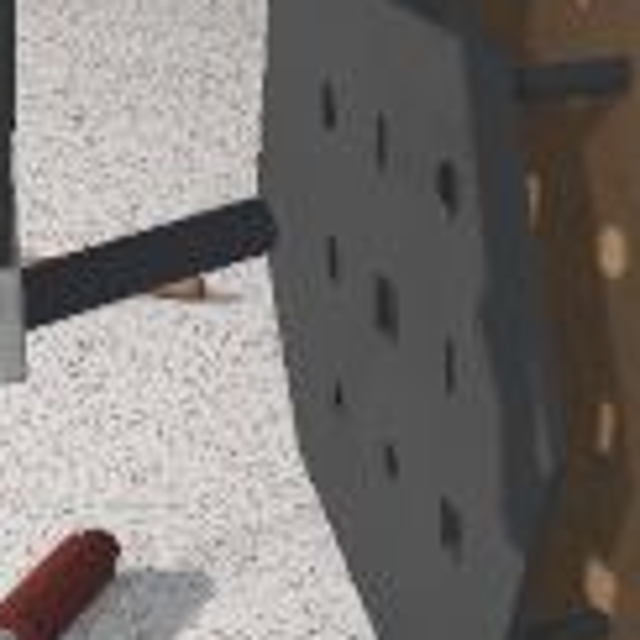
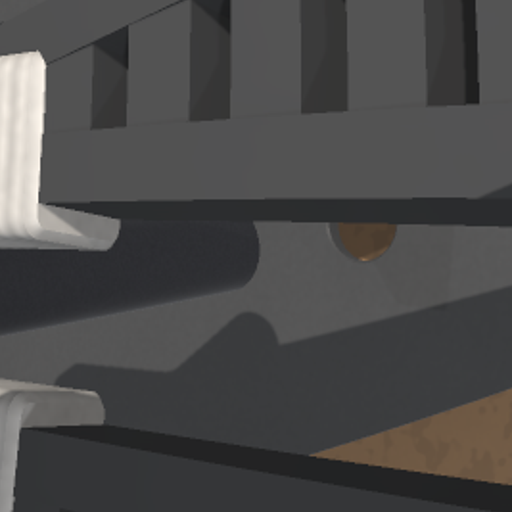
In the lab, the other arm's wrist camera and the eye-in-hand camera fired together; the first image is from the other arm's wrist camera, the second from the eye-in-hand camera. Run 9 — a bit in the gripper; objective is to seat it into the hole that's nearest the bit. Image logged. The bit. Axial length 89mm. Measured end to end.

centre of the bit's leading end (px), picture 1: (267, 222)
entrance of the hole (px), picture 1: (448, 190)
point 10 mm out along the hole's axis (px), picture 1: (381, 199)
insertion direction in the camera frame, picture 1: [0.94, -0.17, 0.30]
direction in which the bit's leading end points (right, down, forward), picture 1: [0.87, -0.34, 0.36]
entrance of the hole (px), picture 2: (361, 221)
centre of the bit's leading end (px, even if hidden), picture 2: (230, 245)
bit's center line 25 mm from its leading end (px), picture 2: (13, 278)
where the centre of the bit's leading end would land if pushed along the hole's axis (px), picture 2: (360, 255)
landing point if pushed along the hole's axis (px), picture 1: (458, 197)
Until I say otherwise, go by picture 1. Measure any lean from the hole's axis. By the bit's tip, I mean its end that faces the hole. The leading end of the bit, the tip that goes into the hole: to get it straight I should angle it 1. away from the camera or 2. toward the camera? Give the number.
2
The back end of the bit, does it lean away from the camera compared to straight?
No
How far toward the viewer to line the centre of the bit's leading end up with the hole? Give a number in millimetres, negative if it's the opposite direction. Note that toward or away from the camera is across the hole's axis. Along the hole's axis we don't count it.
-3
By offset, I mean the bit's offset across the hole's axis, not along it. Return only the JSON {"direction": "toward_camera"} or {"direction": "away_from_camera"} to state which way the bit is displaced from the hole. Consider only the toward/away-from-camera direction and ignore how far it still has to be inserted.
{"direction": "toward_camera"}
